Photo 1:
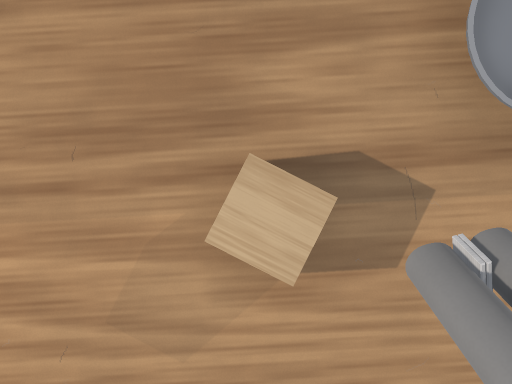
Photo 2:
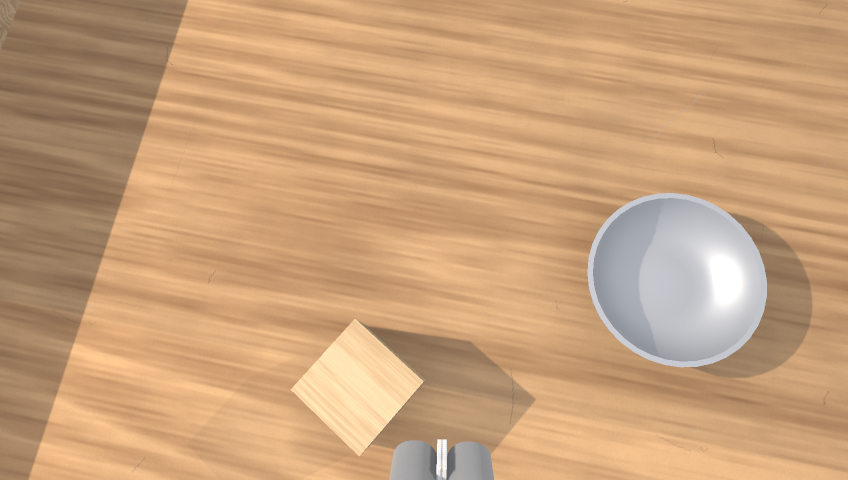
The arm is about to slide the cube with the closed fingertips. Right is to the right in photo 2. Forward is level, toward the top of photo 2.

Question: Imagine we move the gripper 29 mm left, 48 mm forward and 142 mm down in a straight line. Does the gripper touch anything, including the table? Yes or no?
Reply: Yes
